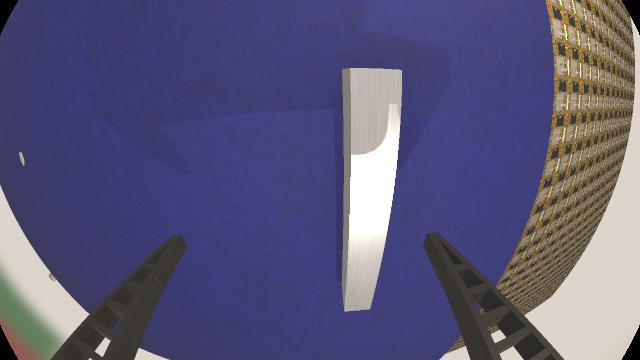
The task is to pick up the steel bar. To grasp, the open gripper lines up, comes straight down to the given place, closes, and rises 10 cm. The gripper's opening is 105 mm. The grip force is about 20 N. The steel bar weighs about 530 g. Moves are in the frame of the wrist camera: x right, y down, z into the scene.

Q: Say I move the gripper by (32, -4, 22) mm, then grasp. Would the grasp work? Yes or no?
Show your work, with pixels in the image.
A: Open fingertips: (261, 226) and (456, 217)
Their height above the table: 19 mm
Way in: clear.
The fingers overlap it by 7 mm from their tips.
Width at the pads: 18 mm
Once gripped, the pads press on it head-on.
Weight: about 530 g
Center of mass: (363, 220), 2 mm horizontally from the middle of where it's gripped
The pads can hold that.
Answer: Yes

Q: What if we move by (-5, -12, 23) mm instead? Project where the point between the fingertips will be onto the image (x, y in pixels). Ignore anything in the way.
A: (293, 209)

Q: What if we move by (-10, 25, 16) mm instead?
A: (283, 283)

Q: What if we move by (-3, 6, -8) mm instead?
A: (288, 267)

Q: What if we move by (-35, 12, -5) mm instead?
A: (215, 273)
